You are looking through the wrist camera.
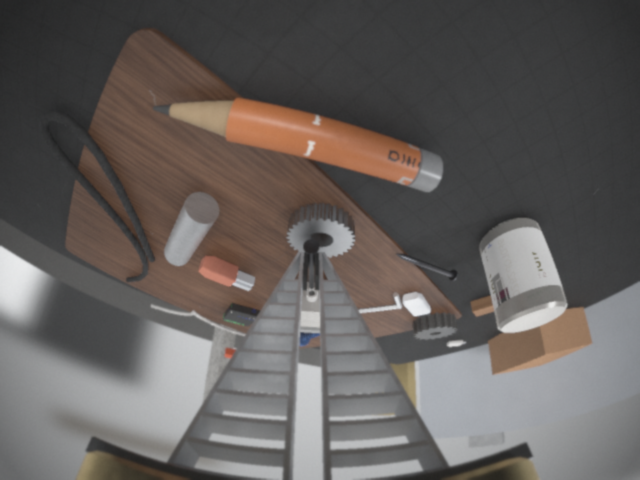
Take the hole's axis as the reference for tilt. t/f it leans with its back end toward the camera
true
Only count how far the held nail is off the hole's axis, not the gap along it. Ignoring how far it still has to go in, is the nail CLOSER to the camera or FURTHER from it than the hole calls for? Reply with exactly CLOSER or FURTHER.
FURTHER
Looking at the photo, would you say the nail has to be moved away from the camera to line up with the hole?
No
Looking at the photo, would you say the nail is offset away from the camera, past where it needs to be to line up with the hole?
Yes
